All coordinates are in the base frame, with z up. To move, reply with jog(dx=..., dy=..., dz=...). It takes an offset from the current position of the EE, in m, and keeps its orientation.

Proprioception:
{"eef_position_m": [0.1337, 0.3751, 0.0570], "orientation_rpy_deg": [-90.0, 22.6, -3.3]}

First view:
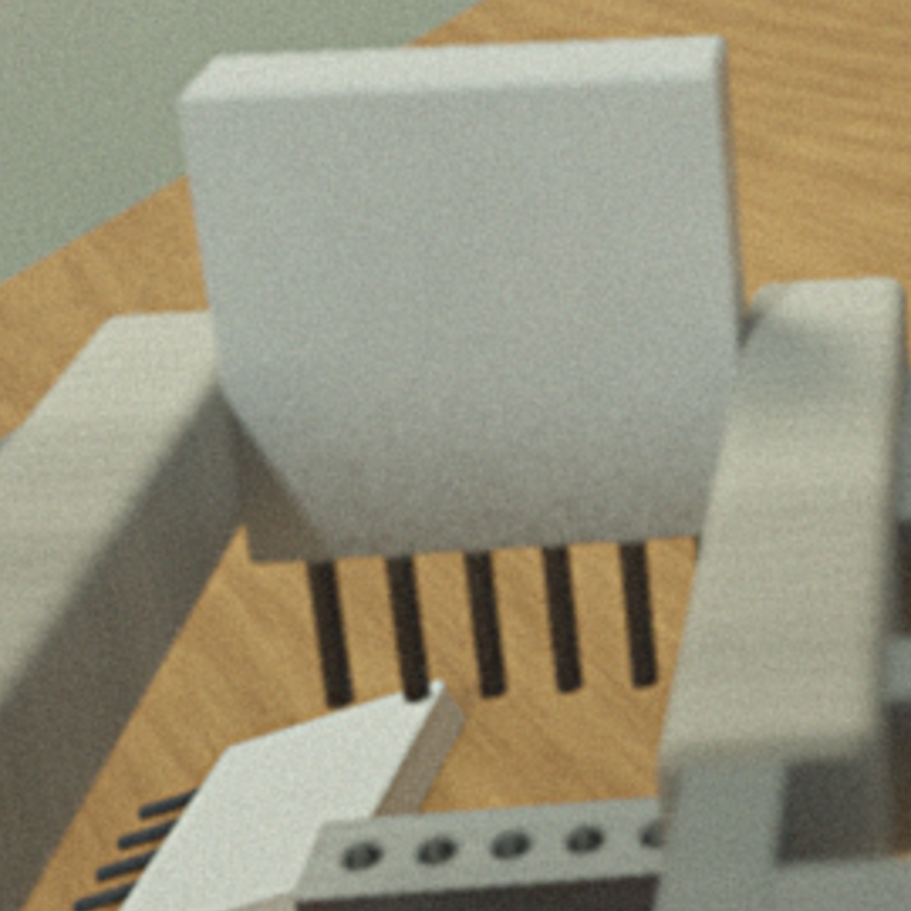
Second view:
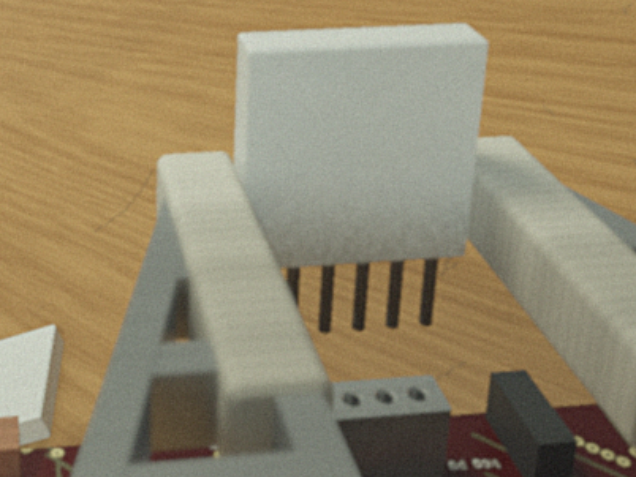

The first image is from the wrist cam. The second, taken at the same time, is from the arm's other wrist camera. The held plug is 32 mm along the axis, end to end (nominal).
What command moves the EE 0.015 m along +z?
jog(dx=0.0000, dy=0.0000, dz=0.0150)
